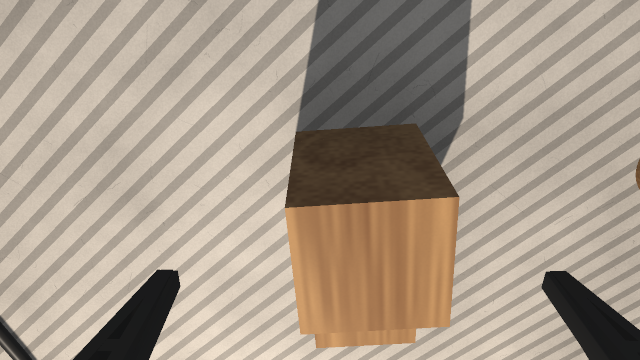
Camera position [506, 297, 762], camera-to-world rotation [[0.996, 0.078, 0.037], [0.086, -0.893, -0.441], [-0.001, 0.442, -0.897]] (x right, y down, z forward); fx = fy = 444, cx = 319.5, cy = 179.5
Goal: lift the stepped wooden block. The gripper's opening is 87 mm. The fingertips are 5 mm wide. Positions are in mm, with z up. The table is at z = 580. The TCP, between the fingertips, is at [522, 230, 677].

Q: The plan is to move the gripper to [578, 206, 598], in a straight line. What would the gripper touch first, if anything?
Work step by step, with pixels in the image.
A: Path of the gripper's tip: [361, 278] to [468, 212]
Height above the table: 97 mm to 18 mm
After 44 mm, a finger hits the stepped wooden block at [288, 241].
Answer: The stepped wooden block

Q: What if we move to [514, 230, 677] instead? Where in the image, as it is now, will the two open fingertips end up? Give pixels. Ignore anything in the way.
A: [145, 275] and [510, 276]
